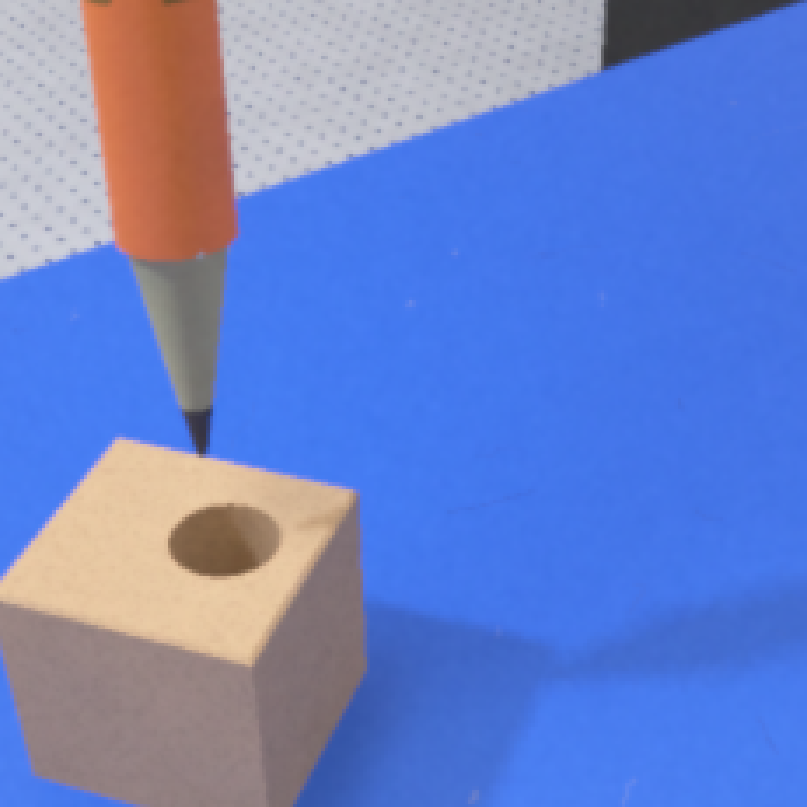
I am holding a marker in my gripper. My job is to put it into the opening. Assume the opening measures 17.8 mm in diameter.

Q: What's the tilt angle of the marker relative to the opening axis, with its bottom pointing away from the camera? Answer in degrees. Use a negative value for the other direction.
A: -7
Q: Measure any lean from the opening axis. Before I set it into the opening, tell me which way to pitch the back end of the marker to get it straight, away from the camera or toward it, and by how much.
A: Toward the camera by 7°
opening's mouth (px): [224, 539]
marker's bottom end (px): [202, 454]
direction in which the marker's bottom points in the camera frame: [0.03, 0.80, 0.61]
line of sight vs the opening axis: 50°
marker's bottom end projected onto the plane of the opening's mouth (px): [212, 536]
